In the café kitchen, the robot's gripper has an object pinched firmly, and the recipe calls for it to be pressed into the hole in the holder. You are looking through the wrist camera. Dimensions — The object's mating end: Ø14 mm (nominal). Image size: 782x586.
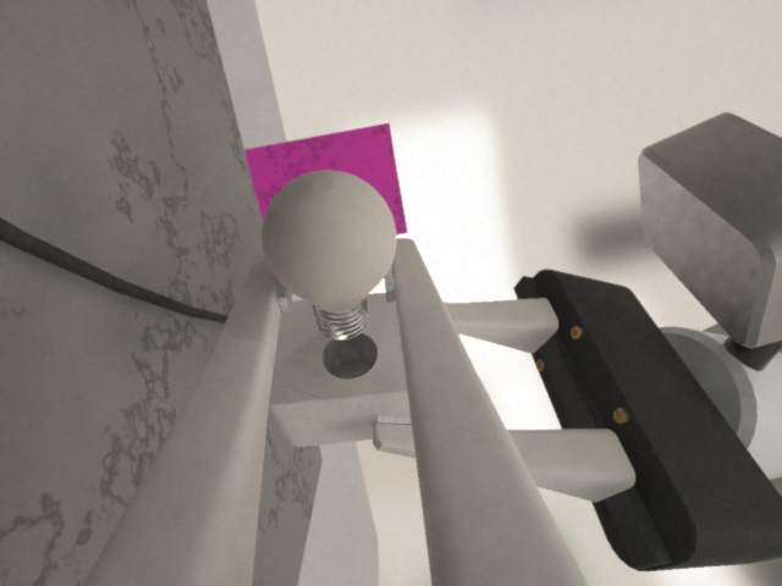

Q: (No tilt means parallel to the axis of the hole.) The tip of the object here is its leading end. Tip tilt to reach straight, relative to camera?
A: 6° toward the camera.

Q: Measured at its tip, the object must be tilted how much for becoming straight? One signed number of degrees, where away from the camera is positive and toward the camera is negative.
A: -6°

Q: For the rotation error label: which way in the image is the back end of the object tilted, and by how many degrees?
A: Right, 2°

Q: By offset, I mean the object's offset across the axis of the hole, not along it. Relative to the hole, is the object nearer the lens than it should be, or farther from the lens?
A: Farther

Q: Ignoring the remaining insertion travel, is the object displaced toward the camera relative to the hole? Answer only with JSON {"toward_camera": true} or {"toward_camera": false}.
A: {"toward_camera": false}

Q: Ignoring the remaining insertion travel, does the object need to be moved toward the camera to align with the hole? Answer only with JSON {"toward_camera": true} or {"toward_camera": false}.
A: {"toward_camera": true}
